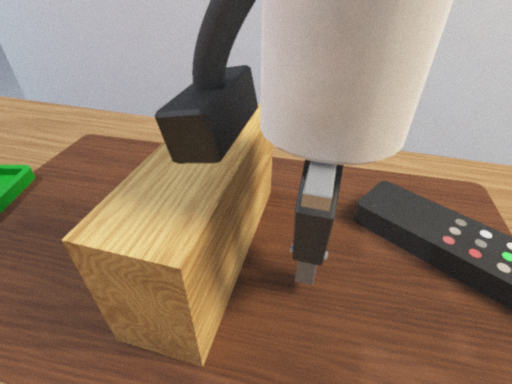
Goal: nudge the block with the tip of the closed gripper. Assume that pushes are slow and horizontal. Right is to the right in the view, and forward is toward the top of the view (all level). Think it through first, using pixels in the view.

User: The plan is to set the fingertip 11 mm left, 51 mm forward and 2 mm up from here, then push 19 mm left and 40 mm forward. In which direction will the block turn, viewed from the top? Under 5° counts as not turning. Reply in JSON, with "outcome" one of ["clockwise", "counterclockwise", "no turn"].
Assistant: Center of mass: (206, 206)
Path: (282, 215) to (256, 182)
Looking along the push, its line passes 56 mm right of the center of mass.
Pushing on the right turns it counterclockwise.
Answer: {"outcome": "counterclockwise"}
